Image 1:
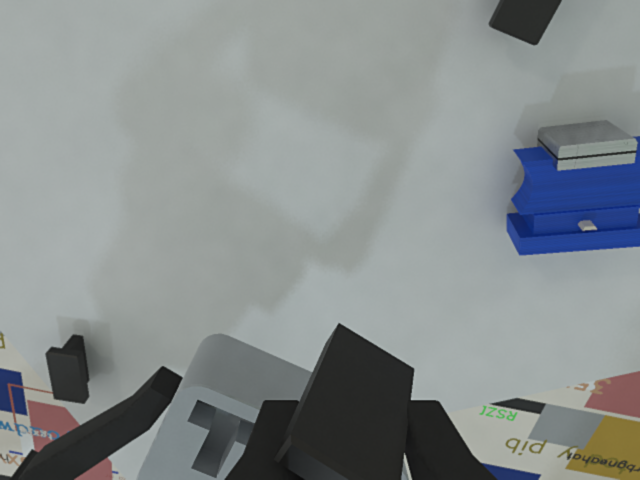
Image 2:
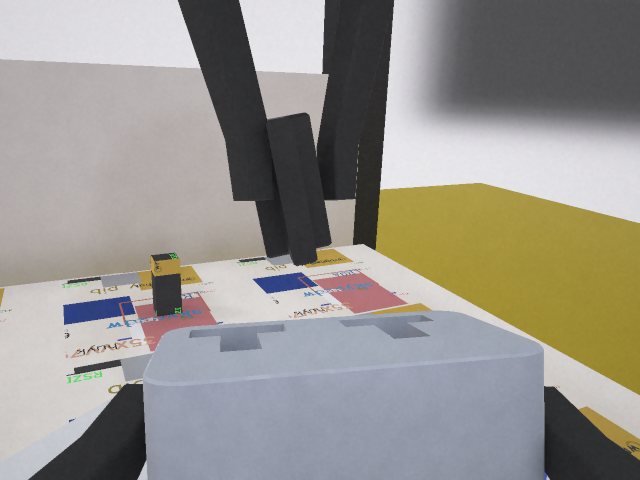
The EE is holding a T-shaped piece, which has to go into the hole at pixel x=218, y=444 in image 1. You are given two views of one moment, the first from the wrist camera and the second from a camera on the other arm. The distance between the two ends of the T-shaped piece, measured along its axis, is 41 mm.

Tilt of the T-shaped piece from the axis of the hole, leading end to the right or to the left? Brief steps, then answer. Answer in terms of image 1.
Leading end at [355, 373]
30 mm back along its center line: [328, 461]
If it were straight, that would be at [368, 453]
The difference has a component of 36.7 px to the left
At about 5.25 px/mm, that's 36.7 / 5.25 = 7.0 mm
Its rear end leans asin(7.0 / 30) = 13° that way, so its leading end points to the right
Answer: right
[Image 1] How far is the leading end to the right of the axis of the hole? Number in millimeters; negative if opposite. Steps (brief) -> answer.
Leading end at [355, 373], hole at [218, 444]
Gap along the axis ≈ 13.7 mm
Pushed straight in, it lands at [351, 348]
Its miss has a component of 122.3 px to the right
Scale that way ≈ 3.59 px/mm
Offset = 122.3 / 3.59 = 34.1 mm
Answer: 34.1
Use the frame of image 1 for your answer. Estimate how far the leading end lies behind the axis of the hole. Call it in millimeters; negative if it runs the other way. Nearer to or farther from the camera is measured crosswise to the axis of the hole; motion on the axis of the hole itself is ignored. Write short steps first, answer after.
Image 1: leading end at [355, 373], hole at [218, 444]
Image 2: leading end at [301, 255], hole at [239, 337]
Let g be the gap along the axis, d the offset away from image 1's camera, and s the offset to the right in image 1
s ≈ 34.1 mm
In image 1 it looks -23.2 mm out along the axis: 0.61 g + 0.78 d - 0.14 s = -23.2
In image 2 it looks 23.4 mm out along the axis: 0.97 g - 0.21 d + 0.08 s = 23.4
Solving: g = 13.9 mm, d = -34.5 mm
Answer: -34.5
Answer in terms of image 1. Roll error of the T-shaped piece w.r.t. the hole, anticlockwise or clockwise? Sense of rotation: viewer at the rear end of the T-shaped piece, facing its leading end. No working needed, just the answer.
clockwise
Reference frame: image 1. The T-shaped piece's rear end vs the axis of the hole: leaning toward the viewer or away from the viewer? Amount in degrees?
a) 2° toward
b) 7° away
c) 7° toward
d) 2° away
b
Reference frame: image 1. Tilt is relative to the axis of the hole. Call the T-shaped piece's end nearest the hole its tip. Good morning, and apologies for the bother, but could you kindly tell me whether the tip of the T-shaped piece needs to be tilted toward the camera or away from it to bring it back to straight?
Away
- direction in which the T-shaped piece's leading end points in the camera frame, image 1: [0.25, -0.33, 0.91]
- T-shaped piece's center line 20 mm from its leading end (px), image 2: [289, 191]
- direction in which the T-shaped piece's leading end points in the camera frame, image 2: [0.18, 0.95, 0.26]
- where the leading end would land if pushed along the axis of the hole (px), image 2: [303, 300]
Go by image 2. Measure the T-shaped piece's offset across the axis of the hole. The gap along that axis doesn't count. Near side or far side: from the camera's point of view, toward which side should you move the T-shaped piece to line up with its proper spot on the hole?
Near side
